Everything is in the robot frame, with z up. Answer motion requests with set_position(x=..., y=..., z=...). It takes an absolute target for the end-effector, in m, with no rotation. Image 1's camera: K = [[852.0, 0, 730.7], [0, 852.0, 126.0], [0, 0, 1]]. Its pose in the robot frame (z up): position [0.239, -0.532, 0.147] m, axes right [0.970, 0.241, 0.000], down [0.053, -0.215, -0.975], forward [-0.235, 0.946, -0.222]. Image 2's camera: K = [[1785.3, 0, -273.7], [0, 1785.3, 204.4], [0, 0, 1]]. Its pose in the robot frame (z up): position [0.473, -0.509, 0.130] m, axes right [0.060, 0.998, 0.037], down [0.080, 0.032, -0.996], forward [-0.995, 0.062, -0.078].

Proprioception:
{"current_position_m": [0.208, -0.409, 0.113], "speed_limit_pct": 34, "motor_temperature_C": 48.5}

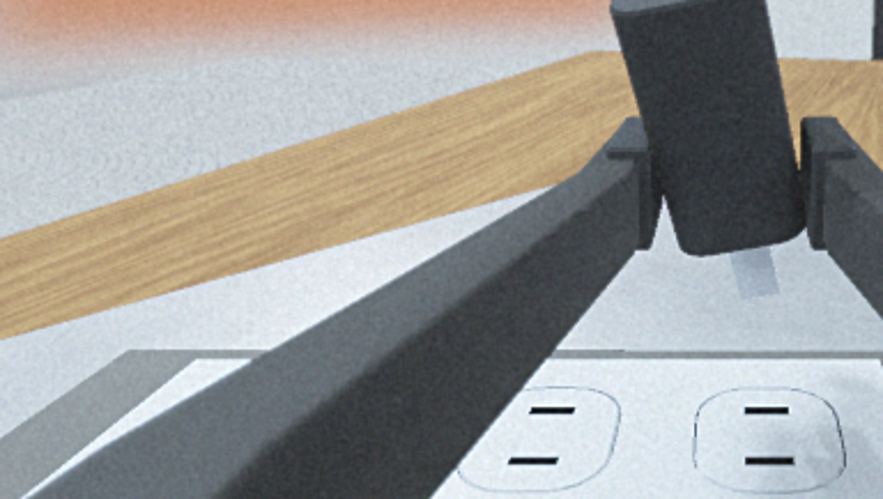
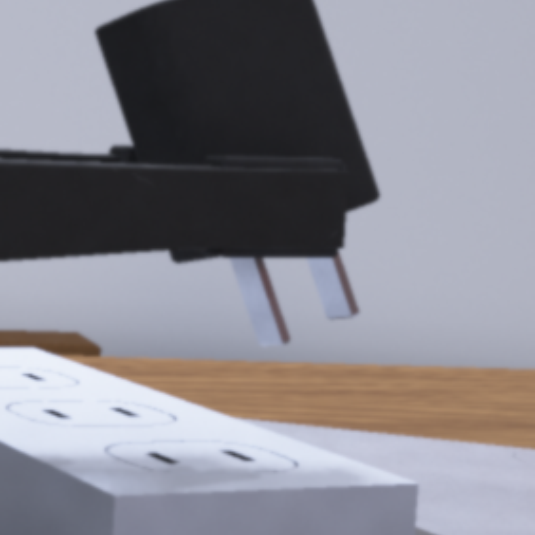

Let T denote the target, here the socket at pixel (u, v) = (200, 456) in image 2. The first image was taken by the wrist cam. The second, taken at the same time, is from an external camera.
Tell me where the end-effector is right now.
[0.208, -0.409, 0.113]
